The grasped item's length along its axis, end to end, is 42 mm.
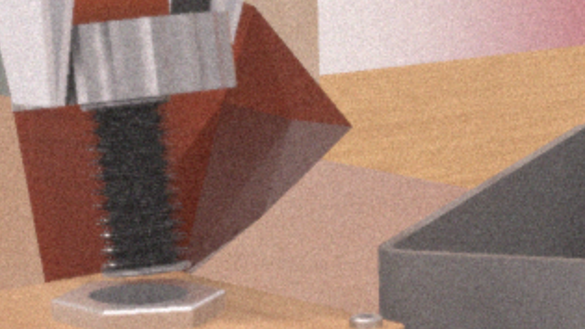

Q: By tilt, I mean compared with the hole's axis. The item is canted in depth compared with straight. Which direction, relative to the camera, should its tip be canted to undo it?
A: Away from the camera
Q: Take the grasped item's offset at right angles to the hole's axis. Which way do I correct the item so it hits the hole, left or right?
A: left
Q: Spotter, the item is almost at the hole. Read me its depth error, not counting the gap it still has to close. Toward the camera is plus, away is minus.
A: -4 mm
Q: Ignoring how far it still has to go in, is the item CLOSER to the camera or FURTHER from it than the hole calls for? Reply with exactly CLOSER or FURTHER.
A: FURTHER
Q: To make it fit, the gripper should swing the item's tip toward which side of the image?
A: Left
